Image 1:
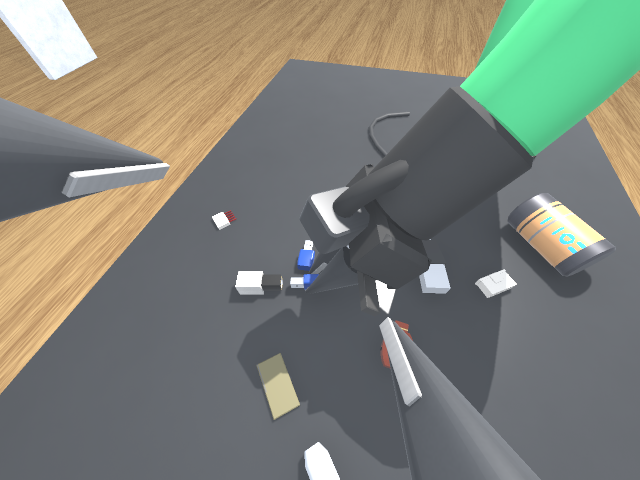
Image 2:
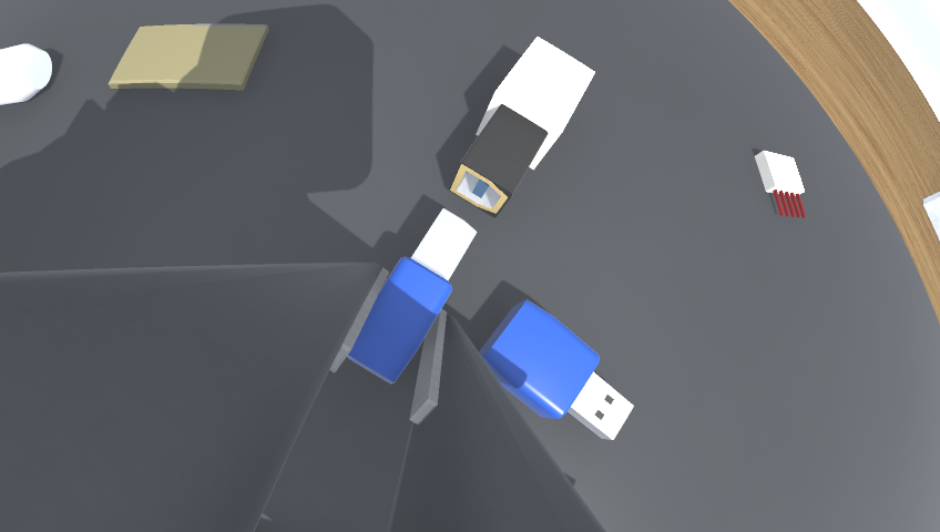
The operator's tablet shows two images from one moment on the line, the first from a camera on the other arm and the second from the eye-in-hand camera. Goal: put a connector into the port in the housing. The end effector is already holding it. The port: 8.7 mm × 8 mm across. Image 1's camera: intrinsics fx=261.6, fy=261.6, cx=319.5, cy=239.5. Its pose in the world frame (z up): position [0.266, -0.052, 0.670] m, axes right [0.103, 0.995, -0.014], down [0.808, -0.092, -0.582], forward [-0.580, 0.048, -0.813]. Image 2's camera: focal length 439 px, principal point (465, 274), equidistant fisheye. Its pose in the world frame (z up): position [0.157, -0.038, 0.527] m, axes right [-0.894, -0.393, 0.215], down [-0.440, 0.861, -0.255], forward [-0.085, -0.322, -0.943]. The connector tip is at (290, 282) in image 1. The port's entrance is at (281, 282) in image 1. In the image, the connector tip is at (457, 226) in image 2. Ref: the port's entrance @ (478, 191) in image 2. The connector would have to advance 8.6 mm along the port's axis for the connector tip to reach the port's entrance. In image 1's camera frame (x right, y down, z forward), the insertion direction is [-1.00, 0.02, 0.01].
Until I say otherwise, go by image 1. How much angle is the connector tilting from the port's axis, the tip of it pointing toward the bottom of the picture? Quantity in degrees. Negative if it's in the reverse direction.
0

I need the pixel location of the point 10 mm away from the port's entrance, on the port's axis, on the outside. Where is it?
(292, 282)

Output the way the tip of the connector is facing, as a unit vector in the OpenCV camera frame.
[-1.00, 0.02, 0.01]

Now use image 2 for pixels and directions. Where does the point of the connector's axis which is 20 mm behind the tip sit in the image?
(400, 318)

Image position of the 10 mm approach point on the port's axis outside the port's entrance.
(453, 232)

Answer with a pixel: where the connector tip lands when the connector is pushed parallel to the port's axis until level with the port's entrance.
(478, 191)

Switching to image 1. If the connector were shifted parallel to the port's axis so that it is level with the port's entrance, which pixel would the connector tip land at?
(281, 282)

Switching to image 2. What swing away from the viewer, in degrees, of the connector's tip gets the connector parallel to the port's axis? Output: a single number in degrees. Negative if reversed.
0

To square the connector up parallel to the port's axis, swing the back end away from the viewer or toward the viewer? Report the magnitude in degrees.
0°
